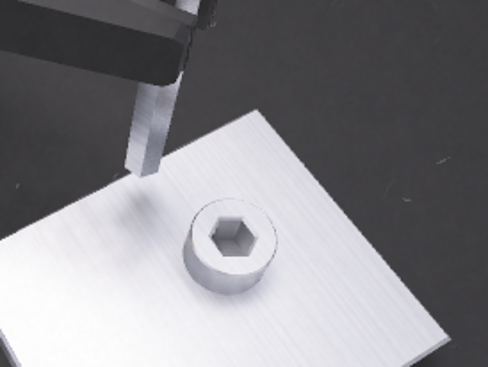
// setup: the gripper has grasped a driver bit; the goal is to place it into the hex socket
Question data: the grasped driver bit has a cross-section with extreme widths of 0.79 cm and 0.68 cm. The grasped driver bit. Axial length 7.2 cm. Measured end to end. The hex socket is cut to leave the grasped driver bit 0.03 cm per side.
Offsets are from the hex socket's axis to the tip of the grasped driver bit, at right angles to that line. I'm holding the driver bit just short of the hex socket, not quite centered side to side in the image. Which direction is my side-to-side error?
Leftward.

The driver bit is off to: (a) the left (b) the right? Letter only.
a

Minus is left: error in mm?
-21.8 mm

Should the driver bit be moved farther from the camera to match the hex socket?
No

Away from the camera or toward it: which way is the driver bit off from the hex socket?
away

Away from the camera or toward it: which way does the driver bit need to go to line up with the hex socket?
toward

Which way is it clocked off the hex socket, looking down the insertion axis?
Counterclockwise
